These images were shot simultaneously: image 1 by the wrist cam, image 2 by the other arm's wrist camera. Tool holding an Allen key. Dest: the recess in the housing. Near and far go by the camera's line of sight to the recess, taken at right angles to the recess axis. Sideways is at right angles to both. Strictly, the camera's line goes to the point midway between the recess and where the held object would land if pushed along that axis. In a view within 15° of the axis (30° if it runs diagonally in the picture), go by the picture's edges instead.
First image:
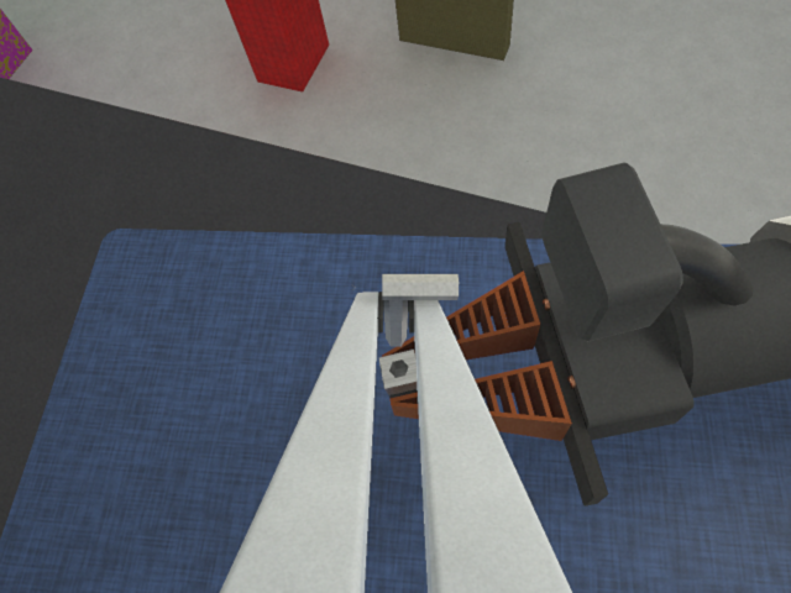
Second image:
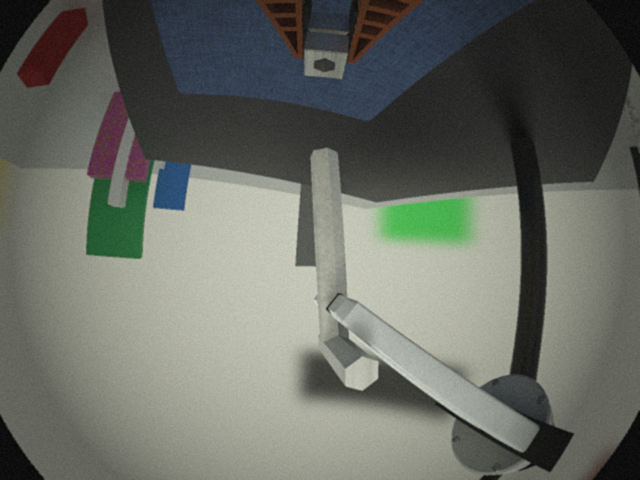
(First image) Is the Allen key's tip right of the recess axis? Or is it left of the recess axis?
Right

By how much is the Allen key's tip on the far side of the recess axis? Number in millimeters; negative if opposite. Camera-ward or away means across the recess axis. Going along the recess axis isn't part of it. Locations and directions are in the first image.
-3.4

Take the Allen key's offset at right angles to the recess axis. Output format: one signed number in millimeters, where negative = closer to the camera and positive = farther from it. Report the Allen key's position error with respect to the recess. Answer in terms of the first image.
-3.4

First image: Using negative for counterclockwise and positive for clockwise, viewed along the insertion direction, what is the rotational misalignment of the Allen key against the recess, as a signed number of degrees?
+11°

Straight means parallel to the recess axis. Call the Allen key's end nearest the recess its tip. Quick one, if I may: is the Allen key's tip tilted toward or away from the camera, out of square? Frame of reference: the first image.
Away
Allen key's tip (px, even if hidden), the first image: [395, 338]
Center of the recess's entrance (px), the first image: [398, 368]
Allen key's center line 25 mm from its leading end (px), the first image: [395, 314]
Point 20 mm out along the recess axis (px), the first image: [388, 350]
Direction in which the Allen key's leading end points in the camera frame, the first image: [0.00, 0.36, 0.93]
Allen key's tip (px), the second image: [323, 153]
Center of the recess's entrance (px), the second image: [324, 65]
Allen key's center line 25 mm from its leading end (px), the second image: [329, 252]
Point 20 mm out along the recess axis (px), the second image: [319, 115]
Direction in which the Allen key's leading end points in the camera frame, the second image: [-0.05, -0.99, 0.09]
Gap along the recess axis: 33.7 mm
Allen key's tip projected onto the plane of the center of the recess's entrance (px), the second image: [332, 56]
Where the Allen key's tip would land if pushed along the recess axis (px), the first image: [412, 370]

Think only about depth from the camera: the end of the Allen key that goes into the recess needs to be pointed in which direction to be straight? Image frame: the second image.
Toward the camera

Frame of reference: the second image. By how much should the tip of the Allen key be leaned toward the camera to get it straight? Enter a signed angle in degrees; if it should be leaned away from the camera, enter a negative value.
10°
